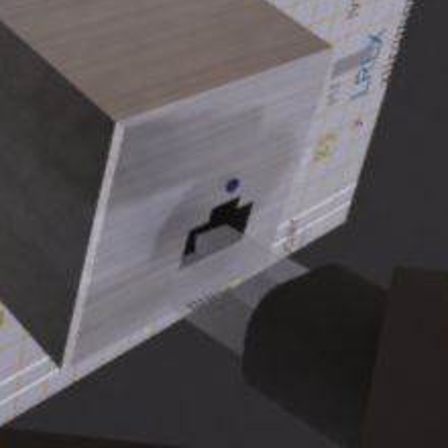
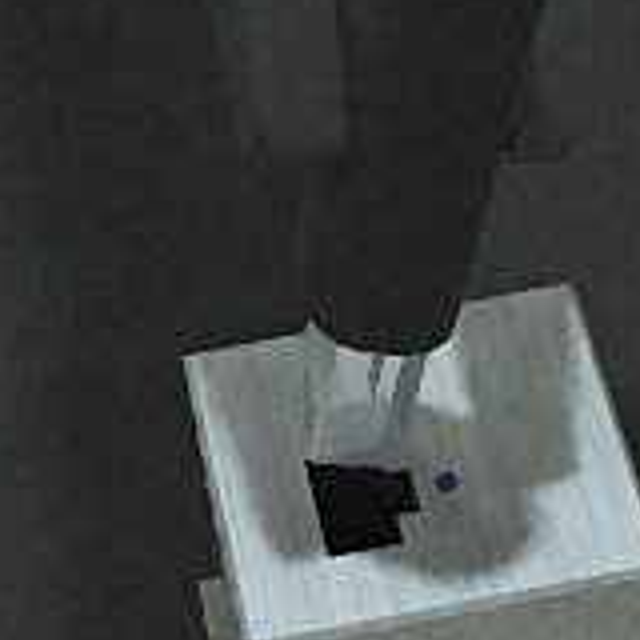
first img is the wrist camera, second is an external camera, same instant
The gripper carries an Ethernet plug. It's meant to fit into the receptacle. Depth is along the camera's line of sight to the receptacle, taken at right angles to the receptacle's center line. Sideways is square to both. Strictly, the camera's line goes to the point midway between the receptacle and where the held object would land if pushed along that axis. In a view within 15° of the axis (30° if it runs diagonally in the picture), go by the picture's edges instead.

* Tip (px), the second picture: [340, 421]

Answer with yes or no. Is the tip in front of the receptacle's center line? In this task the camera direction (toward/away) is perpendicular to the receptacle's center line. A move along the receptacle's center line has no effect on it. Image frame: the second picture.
No
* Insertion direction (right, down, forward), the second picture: [0.06, 0.53, 0.85]
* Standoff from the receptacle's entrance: 4 mm
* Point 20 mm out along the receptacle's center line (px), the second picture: [334, 336]
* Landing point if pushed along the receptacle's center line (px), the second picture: [343, 454]
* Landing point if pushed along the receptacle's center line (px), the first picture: [184, 249]
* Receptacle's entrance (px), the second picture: [353, 501]
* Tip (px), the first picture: [206, 269]
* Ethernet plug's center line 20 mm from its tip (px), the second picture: [384, 239]
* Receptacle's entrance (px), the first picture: [216, 235]
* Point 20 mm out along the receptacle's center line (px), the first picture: [328, 335]
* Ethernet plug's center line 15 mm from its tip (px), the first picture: [294, 322]

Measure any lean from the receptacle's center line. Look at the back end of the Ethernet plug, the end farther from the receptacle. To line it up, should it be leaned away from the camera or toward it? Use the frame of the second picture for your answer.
Toward it

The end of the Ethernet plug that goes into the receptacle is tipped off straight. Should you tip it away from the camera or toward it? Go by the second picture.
away
